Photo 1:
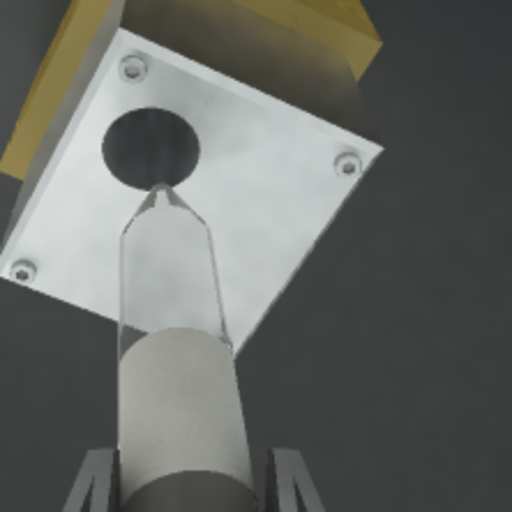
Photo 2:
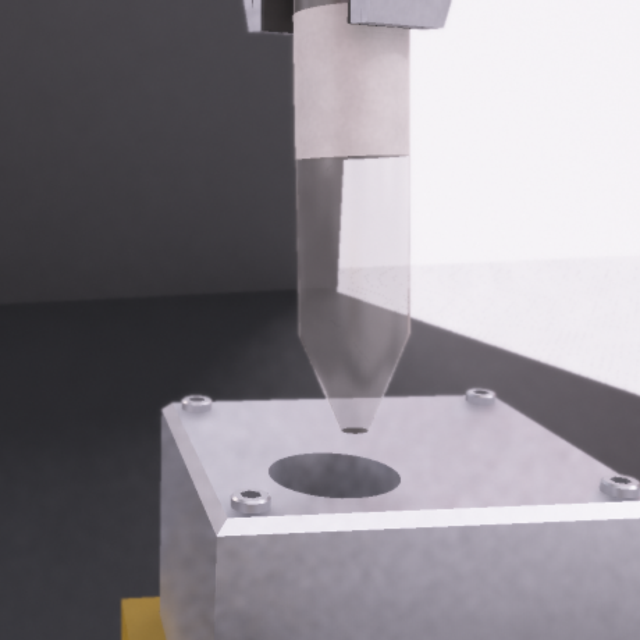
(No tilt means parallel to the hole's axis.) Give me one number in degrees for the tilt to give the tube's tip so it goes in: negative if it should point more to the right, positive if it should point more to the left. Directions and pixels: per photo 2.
+4°

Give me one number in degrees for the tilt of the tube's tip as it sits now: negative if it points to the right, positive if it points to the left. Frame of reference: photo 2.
-4°

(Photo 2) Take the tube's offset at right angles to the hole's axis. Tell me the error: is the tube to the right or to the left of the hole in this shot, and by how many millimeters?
To the right, 2.7 millimeters

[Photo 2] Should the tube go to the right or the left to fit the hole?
It should go to the left.

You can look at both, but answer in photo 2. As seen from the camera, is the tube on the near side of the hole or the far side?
far

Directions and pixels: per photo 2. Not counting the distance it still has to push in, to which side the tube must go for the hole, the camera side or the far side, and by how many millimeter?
To the camera side, 5.7 mm.

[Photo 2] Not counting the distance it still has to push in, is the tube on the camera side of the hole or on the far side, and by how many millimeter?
On the far side, 5.7 mm.

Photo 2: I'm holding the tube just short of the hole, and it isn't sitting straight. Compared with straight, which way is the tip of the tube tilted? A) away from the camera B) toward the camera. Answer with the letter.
B
